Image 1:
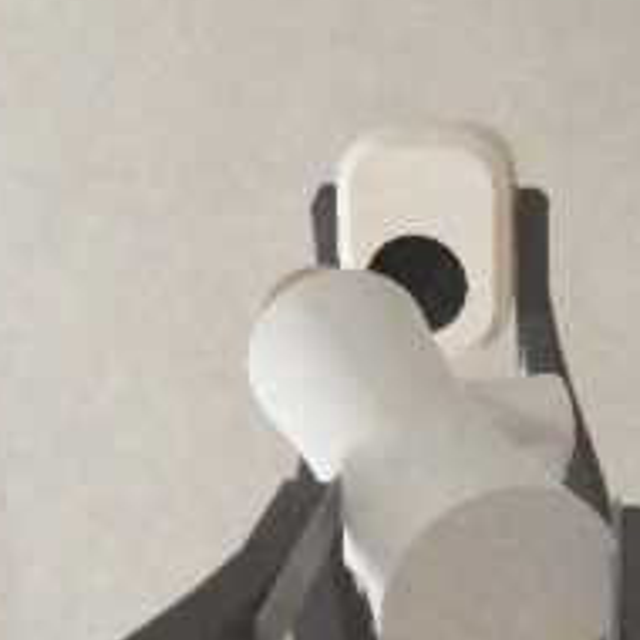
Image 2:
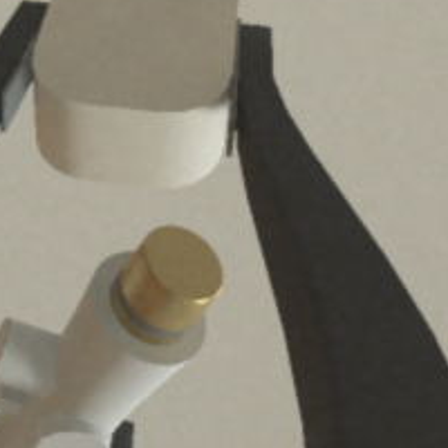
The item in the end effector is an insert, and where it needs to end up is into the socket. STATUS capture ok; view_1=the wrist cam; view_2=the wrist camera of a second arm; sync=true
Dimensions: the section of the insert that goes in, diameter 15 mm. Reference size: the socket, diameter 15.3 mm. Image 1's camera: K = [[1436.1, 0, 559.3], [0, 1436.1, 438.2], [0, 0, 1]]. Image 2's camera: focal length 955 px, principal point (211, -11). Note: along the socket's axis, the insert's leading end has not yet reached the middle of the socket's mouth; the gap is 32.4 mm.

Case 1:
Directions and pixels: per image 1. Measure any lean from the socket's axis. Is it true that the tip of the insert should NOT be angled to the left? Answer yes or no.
yes
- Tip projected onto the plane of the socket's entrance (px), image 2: (198, 122)
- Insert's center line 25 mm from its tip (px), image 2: (117, 347)
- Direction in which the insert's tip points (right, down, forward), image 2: [0.49, -0.73, -0.48]
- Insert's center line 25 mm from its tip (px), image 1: (368, 398)
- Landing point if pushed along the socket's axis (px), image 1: (361, 264)
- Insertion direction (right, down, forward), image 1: [0.04, -0.33, 0.94]

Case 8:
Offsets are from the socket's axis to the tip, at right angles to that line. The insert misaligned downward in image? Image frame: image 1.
No

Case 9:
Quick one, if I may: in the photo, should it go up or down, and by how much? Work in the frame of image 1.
Down, 3 mm
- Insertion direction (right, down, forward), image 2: [0.08, -0.78, -0.62]
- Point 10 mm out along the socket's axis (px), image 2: (138, 179)
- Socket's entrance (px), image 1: (415, 285)

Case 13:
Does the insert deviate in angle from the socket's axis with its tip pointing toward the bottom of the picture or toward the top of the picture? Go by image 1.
Up

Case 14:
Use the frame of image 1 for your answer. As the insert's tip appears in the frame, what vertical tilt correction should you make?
Tip tilted down
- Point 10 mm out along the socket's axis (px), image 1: (406, 302)
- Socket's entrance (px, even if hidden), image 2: (140, 131)
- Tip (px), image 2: (184, 261)
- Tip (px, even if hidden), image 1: (316, 320)
